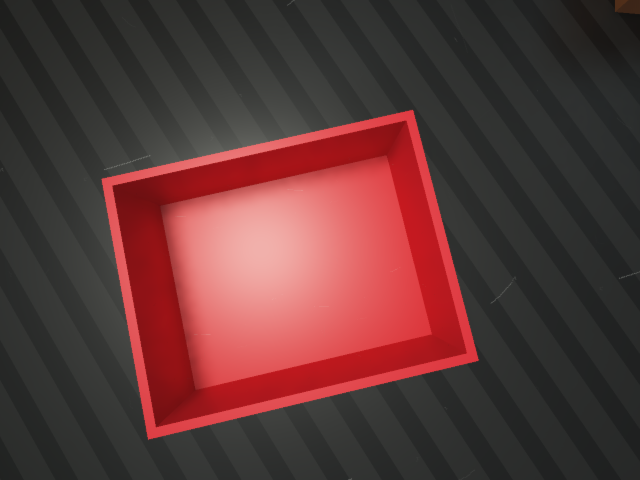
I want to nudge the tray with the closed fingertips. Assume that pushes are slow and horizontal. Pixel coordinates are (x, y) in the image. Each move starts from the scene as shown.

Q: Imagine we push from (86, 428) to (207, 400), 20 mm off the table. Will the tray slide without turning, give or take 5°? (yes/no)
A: no

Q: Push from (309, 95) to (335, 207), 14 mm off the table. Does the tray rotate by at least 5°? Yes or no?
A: Yes

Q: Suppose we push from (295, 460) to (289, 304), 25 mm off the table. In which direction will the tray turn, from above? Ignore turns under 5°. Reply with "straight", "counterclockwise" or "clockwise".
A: straight

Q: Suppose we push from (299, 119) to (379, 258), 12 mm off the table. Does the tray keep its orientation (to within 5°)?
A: No

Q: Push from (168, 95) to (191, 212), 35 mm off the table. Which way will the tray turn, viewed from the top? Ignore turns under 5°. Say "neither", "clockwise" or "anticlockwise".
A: anticlockwise

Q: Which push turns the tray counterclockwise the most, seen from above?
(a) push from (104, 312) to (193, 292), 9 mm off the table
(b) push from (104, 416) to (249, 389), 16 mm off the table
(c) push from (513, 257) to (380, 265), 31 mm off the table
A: (b)

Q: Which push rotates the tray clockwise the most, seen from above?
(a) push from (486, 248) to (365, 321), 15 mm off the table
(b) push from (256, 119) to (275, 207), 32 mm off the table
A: (a)

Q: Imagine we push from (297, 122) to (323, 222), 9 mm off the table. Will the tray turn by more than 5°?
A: Yes.

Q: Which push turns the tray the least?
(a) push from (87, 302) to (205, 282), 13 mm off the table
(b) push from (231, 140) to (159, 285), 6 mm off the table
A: (a)

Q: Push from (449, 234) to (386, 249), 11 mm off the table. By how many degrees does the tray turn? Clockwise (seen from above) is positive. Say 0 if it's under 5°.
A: 0
